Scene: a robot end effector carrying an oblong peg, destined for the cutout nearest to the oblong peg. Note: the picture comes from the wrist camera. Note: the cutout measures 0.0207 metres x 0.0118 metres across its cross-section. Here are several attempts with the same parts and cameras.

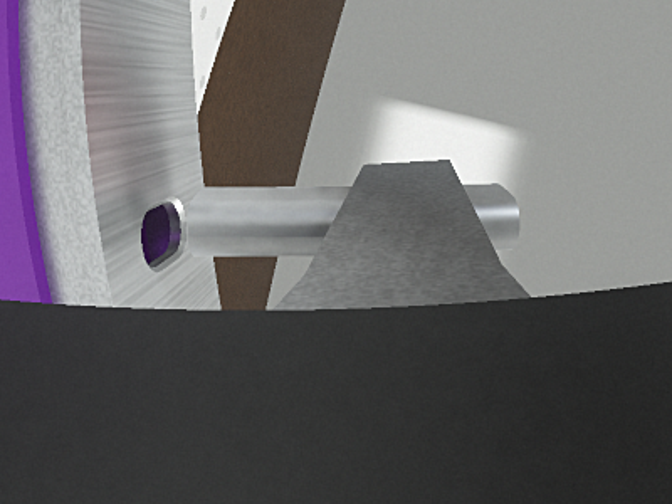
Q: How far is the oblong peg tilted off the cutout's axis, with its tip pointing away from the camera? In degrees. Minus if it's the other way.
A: -9.3
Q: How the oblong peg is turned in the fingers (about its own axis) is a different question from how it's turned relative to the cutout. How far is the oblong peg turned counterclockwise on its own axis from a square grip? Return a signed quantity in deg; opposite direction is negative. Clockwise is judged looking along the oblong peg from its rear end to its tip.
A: -6.1
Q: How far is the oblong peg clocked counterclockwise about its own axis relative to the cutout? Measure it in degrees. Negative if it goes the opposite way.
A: +4.7
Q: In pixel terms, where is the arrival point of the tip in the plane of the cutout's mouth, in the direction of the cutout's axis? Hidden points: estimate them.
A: (160, 221)

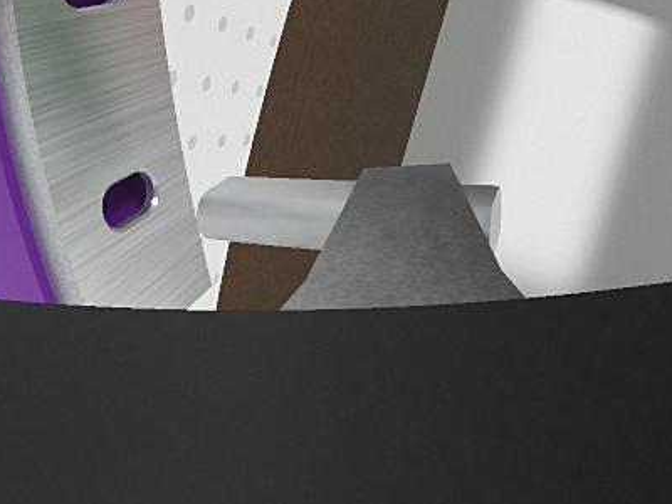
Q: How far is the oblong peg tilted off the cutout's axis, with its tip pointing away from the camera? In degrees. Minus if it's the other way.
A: -0.3
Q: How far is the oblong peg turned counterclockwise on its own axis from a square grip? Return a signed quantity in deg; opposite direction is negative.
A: +0.1
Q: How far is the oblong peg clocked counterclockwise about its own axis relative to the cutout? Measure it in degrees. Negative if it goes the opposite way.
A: 0.0
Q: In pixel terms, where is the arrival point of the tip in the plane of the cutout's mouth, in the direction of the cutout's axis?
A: (131, 199)

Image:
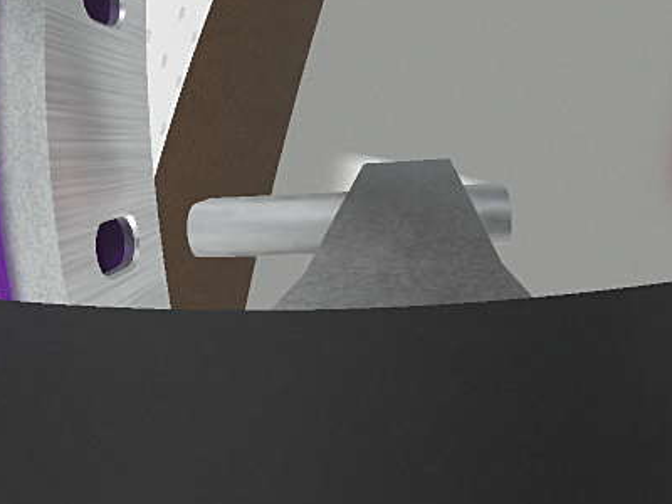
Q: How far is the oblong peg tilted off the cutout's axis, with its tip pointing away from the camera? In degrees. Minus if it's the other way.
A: +3.8
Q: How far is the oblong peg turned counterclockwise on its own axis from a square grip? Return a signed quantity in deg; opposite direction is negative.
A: -15.3
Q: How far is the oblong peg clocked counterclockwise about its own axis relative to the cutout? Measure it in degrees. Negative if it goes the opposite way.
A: +1.2
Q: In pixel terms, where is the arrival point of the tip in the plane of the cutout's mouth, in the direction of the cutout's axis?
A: (118, 231)

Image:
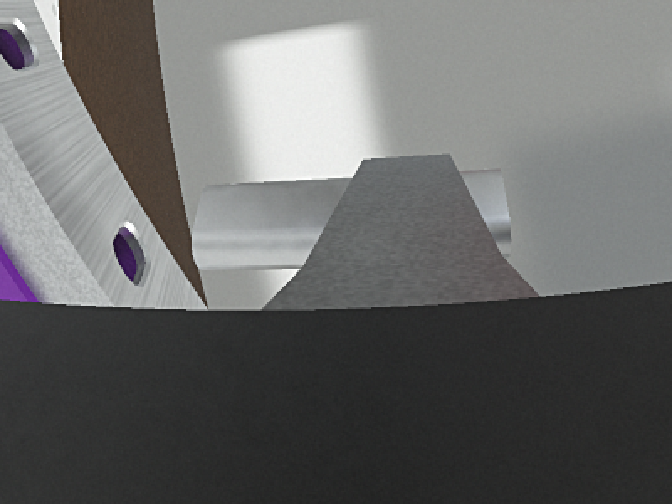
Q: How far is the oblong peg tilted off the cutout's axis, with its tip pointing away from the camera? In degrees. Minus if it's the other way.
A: +11.5
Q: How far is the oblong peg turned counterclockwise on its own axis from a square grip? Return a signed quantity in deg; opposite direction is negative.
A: +29.4
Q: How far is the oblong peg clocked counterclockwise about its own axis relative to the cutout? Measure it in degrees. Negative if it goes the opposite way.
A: +29.4
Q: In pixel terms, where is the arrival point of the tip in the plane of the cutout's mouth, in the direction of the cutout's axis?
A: (123, 270)

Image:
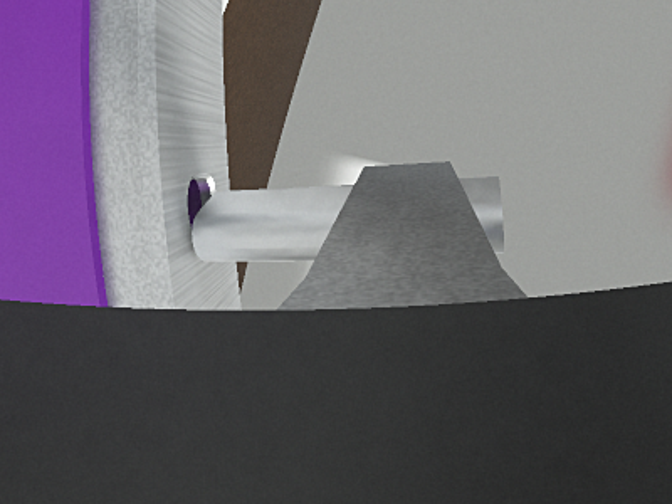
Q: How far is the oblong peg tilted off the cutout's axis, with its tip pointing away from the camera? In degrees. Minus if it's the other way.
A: +11.2
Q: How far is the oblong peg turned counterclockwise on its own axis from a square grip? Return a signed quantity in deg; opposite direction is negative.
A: +4.7
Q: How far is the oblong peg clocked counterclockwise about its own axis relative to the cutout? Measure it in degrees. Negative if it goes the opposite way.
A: +21.4
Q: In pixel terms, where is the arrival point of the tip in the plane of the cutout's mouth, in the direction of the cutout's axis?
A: (201, 225)

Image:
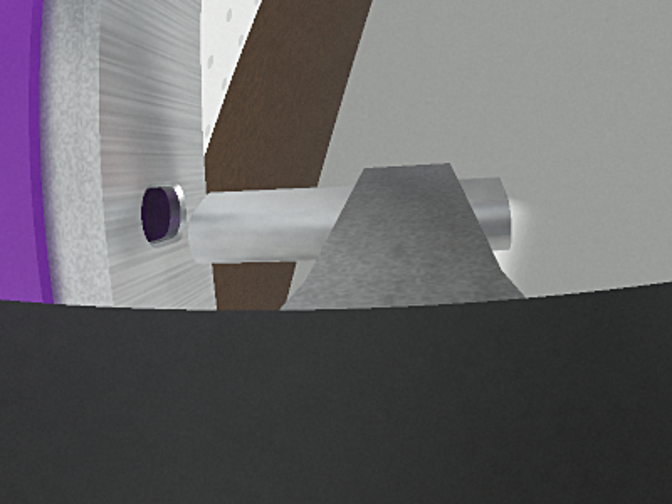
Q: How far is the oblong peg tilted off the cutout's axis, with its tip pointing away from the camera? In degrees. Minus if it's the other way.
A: 0.0
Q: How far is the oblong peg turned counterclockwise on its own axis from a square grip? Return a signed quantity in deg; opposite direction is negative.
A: +1.3
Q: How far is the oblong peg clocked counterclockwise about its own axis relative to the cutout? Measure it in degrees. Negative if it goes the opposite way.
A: +20.0
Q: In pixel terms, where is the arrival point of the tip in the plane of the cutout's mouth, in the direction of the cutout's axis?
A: (169, 227)

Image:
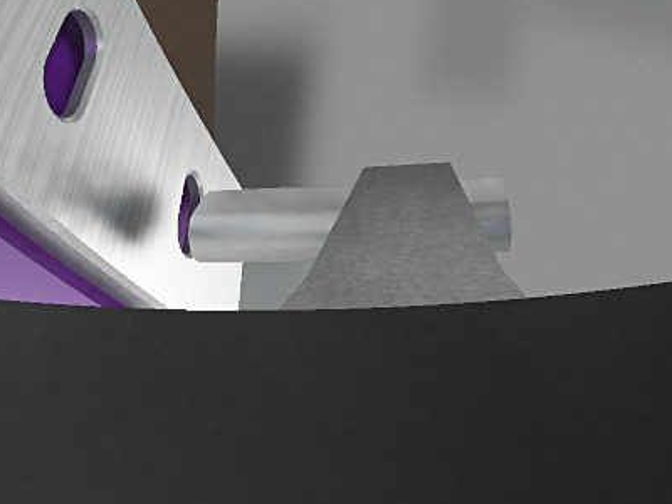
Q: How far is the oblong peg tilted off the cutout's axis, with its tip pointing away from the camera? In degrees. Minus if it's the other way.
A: 0.0
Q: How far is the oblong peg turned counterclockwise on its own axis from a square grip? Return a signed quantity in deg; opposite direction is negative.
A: +4.1
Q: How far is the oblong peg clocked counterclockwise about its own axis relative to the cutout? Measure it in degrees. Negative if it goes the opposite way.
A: -35.4
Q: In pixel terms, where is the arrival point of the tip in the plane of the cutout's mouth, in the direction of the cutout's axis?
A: (166, 226)

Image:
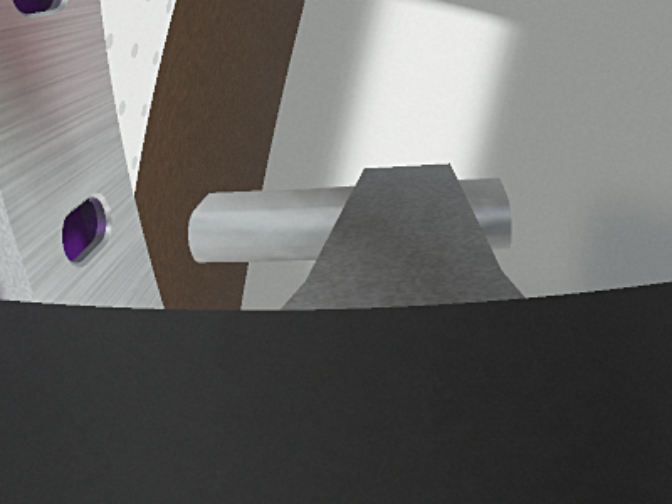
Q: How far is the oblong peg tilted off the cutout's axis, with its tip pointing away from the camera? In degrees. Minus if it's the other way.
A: 0.0
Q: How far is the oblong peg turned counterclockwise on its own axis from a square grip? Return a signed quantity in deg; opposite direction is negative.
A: 0.0
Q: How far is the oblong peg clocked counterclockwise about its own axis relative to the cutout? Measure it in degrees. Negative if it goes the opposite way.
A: 0.0
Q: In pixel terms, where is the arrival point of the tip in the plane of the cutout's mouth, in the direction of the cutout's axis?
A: (88, 229)
